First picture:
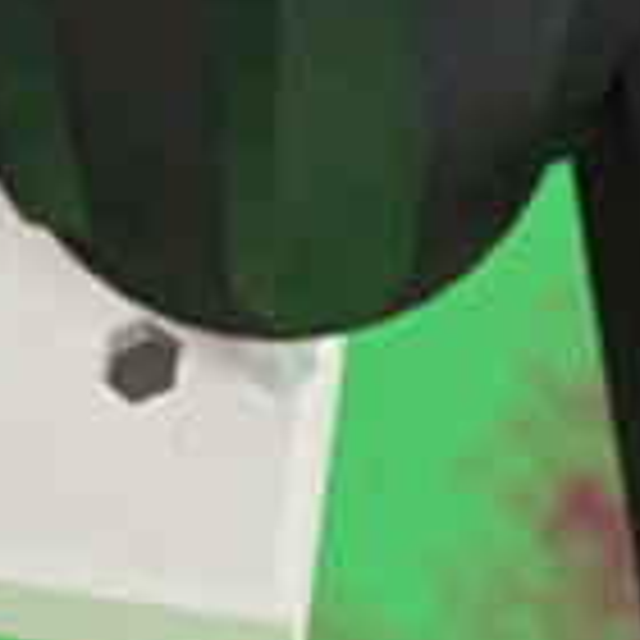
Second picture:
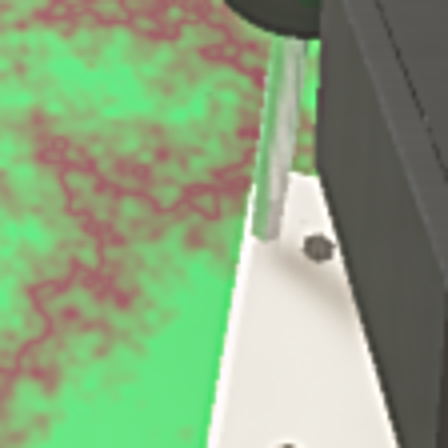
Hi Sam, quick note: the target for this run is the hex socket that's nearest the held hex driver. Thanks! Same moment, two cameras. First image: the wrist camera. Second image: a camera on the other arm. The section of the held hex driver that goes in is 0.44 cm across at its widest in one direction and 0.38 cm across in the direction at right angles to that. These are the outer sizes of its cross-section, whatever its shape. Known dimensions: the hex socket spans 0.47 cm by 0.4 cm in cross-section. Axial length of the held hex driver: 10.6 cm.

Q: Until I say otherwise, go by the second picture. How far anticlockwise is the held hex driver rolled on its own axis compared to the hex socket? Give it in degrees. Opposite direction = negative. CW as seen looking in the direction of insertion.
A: 8
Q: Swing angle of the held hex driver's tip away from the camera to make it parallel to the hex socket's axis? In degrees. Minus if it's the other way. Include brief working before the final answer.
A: Tip at [264, 229]
30 mm back along its center line: [284, 88]
If it were straight, that would be at [287, 92]
The difference has a component of 2.7 px further from the camera
At about 6.77 px/mm, that's 2.7 / 6.77 = 0.4 mm
Its upper end leans asin(0.4 / 30) = 1° that way, so its tip points nearer to the camera
So: 1
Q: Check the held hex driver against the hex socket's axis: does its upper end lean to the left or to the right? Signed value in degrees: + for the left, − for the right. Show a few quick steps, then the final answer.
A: Tip at [264, 229]
30 mm back along its center line: [284, 88]
If it were straight, that would be at [287, 92]
The difference has a component of 4.5 px to the left
At about 8.41 px/mm, that's 4.5 / 8.41 = 0.5 mm
Its upper end leans asin(0.5 / 30) = 1° that way, so its tip points to the right
So: 1
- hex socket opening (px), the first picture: [140, 360]
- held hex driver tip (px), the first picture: [279, 354]
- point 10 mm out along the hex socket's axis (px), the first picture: [129, 314]
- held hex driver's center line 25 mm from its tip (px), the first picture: [279, 233]
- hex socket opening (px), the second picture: [319, 248]
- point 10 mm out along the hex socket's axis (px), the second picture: [327, 204]
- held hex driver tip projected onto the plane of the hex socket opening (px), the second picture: [262, 241]
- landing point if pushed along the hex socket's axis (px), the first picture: [279, 366]
